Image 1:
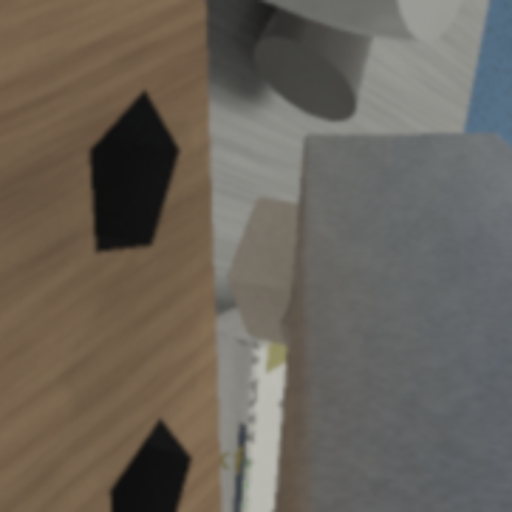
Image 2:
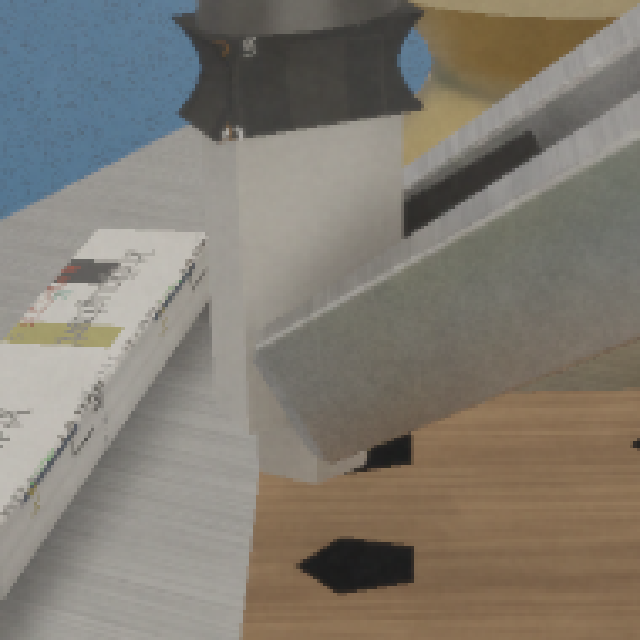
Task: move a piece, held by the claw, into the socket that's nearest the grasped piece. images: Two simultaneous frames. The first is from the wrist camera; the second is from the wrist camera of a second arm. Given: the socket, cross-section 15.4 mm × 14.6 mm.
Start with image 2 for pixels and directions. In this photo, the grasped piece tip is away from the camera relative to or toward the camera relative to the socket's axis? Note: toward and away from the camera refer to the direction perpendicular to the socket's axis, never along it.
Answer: Away
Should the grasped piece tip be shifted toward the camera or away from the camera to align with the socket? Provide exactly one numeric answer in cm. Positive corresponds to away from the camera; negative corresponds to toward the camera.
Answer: -0.89
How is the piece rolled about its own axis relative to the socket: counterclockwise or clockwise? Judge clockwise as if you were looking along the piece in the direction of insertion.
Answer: Counterclockwise
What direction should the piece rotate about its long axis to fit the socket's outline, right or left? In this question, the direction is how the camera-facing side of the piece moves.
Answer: Left
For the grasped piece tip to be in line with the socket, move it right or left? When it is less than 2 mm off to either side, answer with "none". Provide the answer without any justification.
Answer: Right
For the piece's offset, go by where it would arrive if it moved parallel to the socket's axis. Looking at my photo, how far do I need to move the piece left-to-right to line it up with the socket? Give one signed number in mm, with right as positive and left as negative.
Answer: +5.7 mm
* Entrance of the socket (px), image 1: (133, 177)
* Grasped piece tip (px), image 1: (261, 261)
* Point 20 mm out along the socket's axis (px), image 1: (335, 215)
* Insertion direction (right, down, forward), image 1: [-0.86, -0.12, 0.49]
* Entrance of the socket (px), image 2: (360, 564)
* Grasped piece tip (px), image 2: (311, 461)
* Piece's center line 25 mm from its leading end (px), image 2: (305, 262)
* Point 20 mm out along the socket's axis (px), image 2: (357, 410)
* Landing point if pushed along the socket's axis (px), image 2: (313, 533)
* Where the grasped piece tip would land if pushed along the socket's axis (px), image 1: (172, 242)
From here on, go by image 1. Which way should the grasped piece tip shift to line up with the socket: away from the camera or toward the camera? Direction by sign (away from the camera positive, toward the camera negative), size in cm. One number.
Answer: -0.92
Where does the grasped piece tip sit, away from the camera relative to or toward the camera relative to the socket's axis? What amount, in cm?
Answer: Away, 0.92 cm
